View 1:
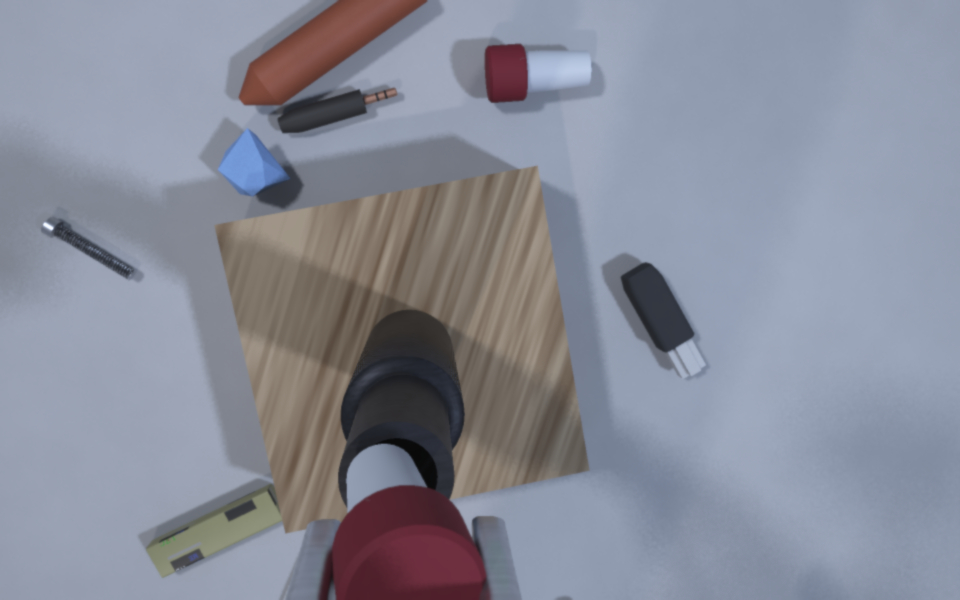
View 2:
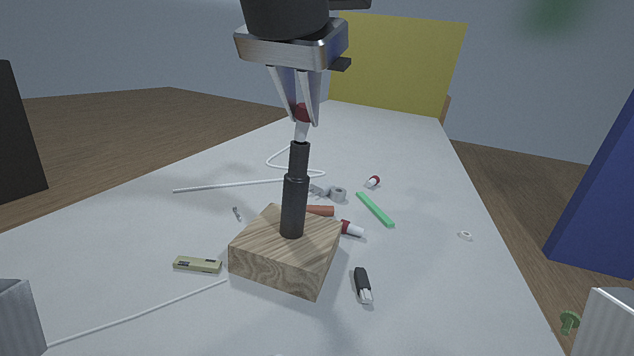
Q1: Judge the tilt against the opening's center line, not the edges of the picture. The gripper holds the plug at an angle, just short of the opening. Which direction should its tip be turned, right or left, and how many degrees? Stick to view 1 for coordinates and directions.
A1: Right, 10 degrees
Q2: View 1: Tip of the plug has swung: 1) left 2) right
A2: 1
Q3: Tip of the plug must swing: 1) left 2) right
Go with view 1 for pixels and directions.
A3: 2
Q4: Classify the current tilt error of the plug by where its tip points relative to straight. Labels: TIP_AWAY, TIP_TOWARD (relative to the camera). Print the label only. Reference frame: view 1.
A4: TIP_TOWARD
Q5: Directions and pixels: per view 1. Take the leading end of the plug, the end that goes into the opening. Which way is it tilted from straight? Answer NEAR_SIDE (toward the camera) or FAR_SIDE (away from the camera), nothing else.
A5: NEAR_SIDE
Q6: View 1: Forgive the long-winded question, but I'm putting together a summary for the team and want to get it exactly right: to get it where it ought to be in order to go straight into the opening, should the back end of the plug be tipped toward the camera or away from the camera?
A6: Toward
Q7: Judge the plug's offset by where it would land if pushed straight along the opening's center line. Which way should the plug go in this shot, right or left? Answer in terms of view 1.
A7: It should go right.
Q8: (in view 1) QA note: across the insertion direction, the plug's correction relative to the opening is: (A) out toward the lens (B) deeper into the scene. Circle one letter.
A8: B
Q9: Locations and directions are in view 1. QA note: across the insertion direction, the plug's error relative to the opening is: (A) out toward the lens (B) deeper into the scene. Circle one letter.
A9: A
